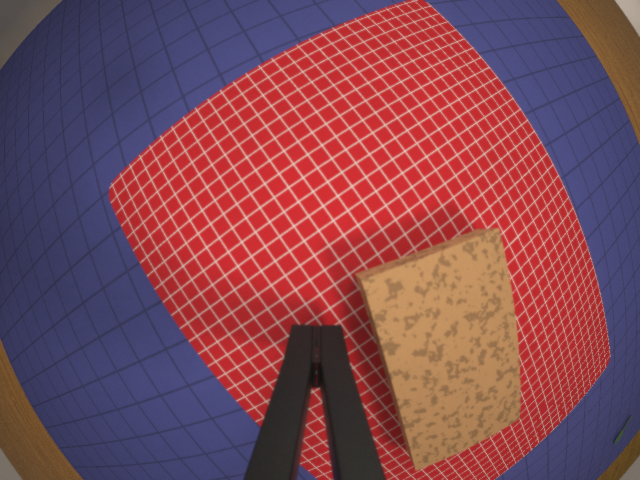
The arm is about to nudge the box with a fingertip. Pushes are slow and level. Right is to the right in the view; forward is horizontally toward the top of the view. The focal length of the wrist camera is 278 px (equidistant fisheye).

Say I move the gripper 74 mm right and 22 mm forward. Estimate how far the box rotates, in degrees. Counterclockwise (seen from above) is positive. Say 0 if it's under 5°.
-42
